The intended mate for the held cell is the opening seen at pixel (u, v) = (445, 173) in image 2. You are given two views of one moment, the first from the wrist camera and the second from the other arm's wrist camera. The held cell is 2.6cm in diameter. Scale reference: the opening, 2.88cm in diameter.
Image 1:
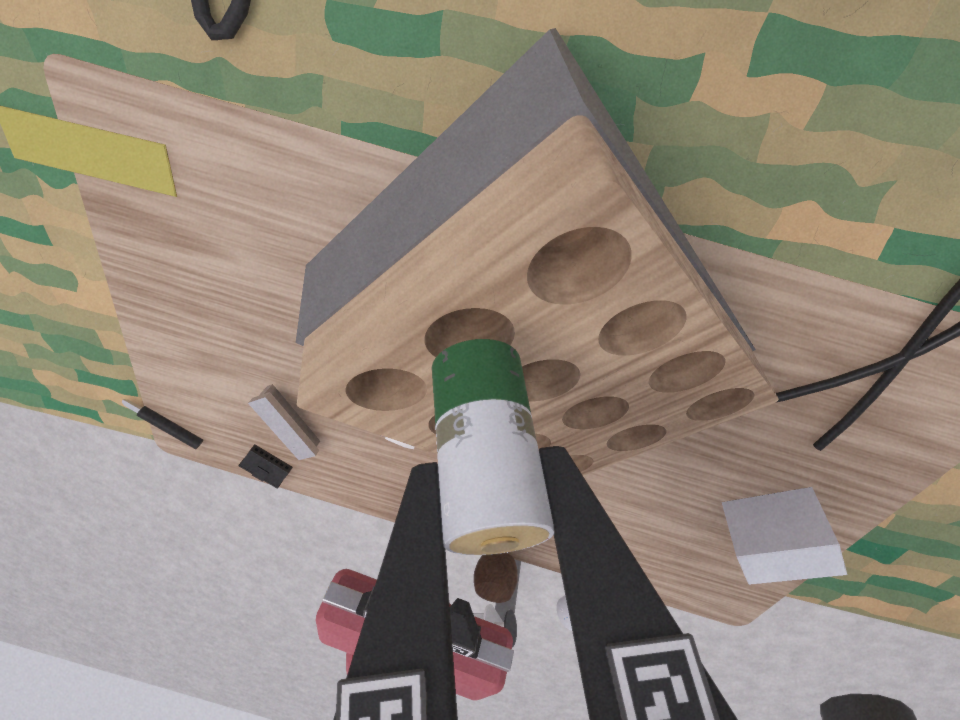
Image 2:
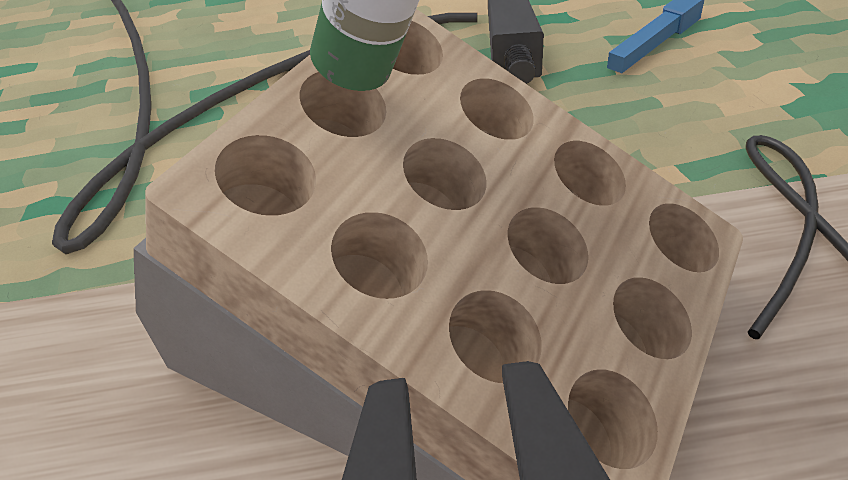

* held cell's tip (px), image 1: (476, 365)
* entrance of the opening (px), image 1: (542, 381)
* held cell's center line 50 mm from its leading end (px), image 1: (499, 541)
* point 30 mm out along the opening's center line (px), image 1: (558, 456)
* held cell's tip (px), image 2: (351, 60)
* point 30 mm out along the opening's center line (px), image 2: (480, 111)
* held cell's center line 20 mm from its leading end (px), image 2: (366, 10)
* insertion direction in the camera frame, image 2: [-0.33, 0.52, 0.79]
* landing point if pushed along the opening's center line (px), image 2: (341, 91)
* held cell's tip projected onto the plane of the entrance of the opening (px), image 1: (471, 328)

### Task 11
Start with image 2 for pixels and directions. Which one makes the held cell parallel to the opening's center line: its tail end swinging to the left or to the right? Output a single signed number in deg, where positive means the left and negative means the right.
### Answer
0

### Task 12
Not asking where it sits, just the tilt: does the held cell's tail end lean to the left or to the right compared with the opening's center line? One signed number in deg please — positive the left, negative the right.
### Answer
0

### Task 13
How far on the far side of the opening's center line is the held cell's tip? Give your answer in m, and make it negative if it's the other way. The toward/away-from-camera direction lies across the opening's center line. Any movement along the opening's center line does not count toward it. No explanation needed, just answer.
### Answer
0.0145
